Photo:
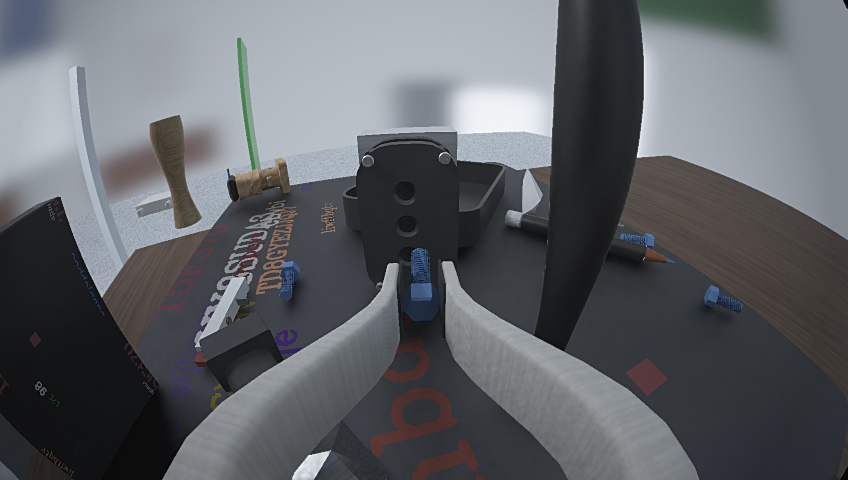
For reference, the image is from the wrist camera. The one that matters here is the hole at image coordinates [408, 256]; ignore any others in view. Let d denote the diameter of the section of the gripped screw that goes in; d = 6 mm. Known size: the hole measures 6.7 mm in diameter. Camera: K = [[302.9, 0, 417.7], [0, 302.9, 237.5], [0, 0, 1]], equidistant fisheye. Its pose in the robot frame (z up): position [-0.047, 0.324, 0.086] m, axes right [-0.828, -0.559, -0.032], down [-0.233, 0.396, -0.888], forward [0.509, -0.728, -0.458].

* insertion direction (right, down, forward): [-0.01, -0.46, 0.89]
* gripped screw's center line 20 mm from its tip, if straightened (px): [421, 292]
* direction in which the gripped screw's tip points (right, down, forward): [-0.02, -0.58, 0.82]
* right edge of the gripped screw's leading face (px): [429, 254]
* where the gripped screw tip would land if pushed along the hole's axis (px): [419, 225]

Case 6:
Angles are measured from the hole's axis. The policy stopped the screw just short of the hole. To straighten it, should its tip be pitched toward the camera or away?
Its tip should be pitched away from the camera.

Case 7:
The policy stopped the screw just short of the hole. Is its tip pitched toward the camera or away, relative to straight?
Its tip is pitched toward the camera.

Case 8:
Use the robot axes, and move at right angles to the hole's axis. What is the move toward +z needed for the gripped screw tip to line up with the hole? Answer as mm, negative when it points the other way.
-13.7
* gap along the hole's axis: 22.3 mm

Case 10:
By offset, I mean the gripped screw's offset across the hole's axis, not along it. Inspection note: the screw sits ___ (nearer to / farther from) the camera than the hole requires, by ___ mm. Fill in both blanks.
Nearer to, 13.9 mm

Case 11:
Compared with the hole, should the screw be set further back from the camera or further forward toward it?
Further back

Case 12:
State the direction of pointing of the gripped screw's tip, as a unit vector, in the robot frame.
[0.56, -0.81, 0.14]

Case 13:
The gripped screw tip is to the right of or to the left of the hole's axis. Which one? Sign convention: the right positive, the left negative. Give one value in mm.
4.1

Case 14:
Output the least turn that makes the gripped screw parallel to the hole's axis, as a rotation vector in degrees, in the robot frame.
[7, 5, 0]

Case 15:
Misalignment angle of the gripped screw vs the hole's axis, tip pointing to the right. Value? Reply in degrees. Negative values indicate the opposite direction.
0
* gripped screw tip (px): [420, 254]
